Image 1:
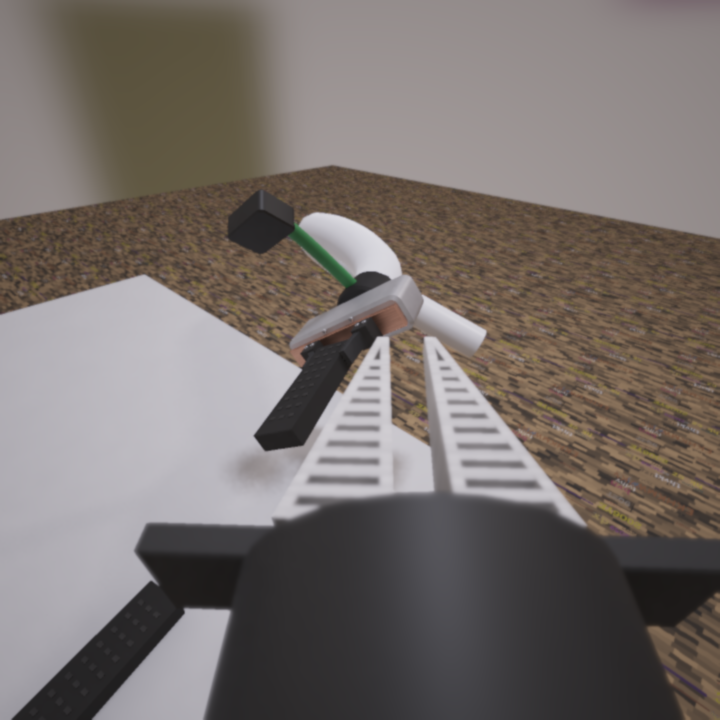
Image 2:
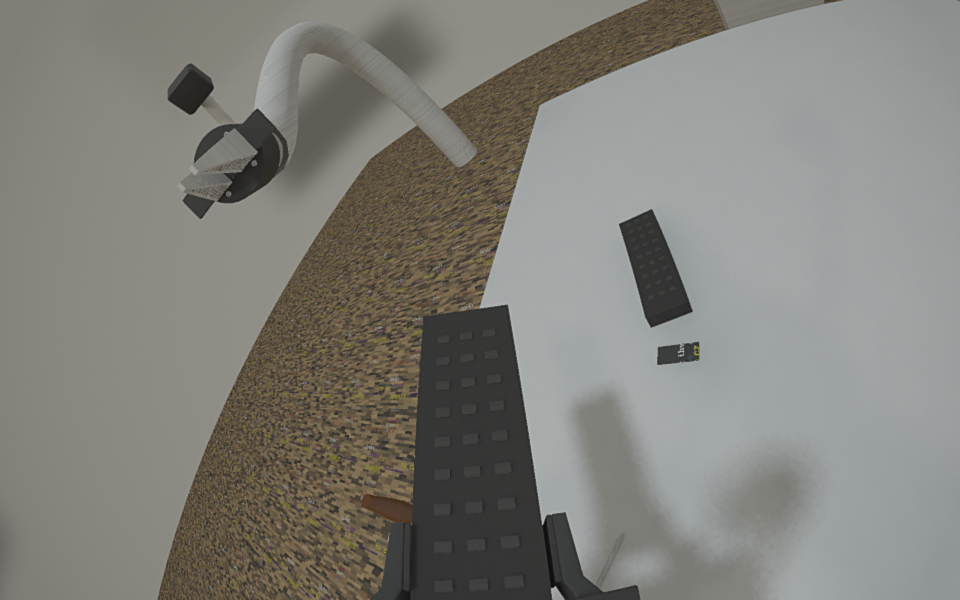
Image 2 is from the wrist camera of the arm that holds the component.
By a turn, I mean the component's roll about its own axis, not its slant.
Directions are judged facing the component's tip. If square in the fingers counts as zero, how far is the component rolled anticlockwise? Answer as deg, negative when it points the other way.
-6

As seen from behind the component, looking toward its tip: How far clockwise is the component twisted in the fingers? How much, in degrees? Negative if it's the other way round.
-6

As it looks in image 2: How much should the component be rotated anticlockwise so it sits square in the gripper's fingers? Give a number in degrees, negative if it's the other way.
-6

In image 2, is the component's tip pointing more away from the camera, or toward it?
Away

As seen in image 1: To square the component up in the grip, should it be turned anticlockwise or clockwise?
Anticlockwise

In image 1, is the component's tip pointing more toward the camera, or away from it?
Toward
